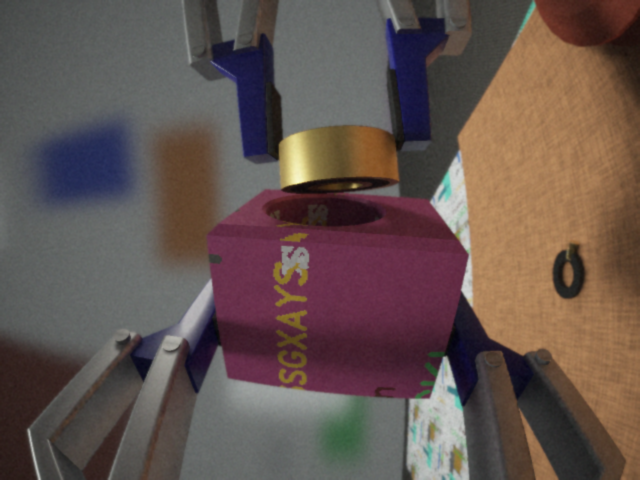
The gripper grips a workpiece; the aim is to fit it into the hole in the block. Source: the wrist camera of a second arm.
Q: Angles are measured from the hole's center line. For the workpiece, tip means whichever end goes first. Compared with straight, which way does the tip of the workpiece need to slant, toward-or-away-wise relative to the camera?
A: Away from the camera

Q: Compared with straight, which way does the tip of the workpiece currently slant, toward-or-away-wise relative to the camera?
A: Toward the camera

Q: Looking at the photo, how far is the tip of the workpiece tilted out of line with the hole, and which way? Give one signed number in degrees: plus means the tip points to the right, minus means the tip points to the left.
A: 6°

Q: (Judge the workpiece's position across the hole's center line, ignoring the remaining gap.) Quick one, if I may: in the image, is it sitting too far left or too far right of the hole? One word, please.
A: right

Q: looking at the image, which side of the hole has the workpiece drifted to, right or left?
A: right
